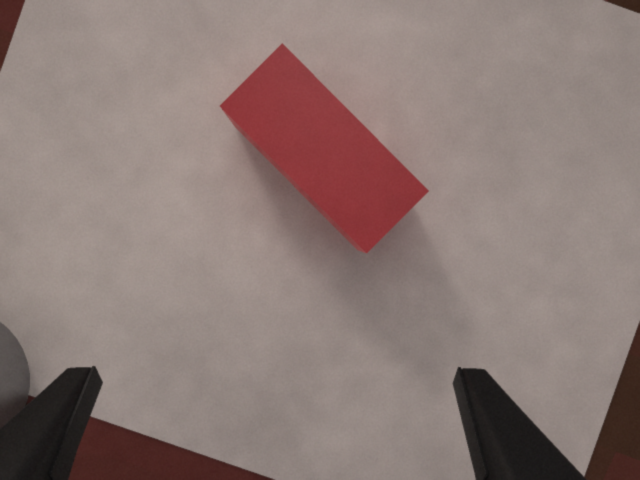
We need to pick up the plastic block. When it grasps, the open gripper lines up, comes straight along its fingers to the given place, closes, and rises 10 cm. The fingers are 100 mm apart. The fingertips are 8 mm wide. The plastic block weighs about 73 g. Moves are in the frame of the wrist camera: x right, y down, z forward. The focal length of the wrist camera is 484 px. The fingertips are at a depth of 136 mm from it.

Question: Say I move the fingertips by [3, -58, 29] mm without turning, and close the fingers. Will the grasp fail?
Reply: Yes.

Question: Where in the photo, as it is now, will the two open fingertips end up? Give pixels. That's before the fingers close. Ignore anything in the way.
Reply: [147, 180] and [440, 182]
